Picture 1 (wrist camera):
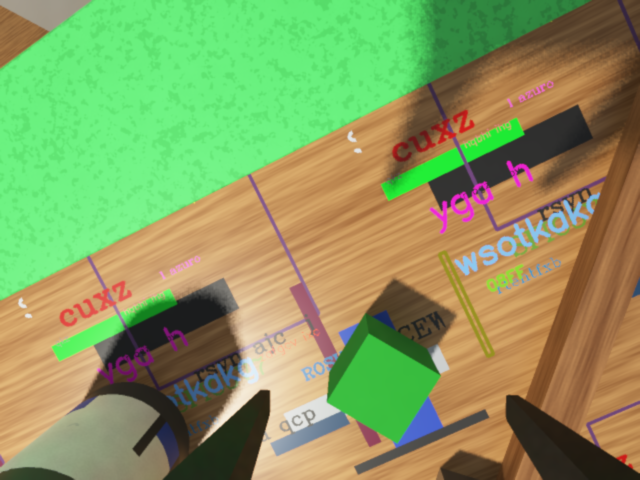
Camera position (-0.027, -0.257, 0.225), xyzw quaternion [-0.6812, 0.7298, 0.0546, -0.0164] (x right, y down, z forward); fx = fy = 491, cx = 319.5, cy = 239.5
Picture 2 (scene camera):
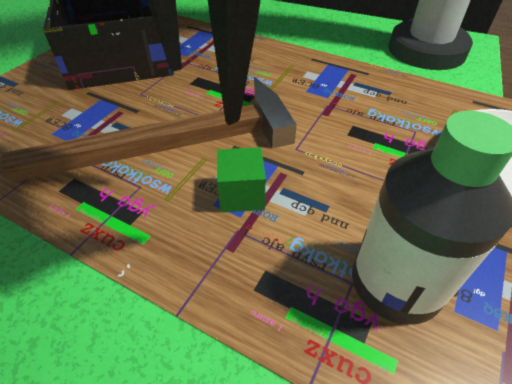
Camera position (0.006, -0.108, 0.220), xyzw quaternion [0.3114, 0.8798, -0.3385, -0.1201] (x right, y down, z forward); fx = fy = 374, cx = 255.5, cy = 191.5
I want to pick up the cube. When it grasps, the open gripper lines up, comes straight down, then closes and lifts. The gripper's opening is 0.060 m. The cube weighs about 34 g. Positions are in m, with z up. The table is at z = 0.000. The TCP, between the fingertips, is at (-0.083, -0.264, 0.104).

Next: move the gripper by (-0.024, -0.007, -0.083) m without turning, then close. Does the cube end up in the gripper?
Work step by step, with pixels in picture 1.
Open fingertips: (319, 371) and (459, 373)
Their height above the table: 0.021 m
Way in: clear.
The fingers overlap it by 0.013 m from their tips.
Width at the pads: 0.042 m
Once gripped, the pads press on it about 10° from head-on.
Weight: about 34 g
Center of mass: (380, 373), 0.003 m horizontally from the middle of where it's gripped
The pads can hold that.
Answer: Yes.

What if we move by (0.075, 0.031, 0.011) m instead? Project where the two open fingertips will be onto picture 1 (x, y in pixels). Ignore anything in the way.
(99, 110) and (365, 108)

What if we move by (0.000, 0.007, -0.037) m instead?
(265, 354) and (446, 357)

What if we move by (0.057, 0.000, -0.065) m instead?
(284, 182) and (443, 182)
